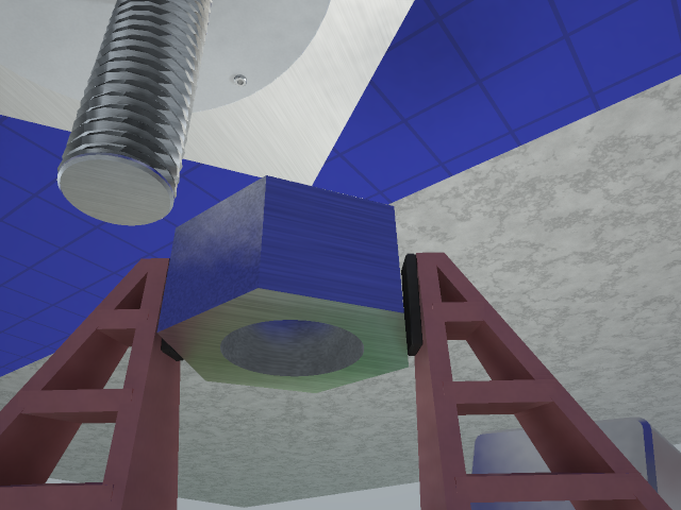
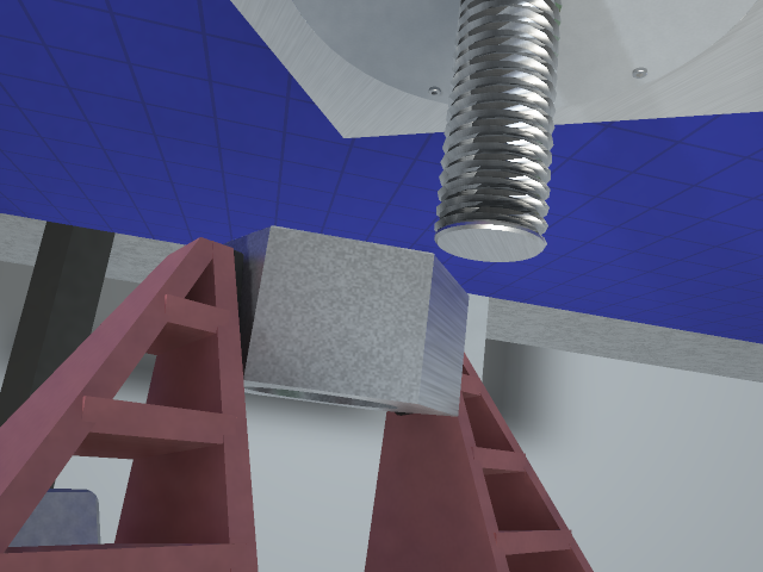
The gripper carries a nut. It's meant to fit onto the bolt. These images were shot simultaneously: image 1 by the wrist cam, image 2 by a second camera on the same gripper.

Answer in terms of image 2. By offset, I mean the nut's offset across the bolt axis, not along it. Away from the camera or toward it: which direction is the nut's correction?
Away from the camera.
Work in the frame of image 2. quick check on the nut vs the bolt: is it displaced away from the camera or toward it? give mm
toward the camera, 27.3 mm
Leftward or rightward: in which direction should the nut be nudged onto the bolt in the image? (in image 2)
Rightward
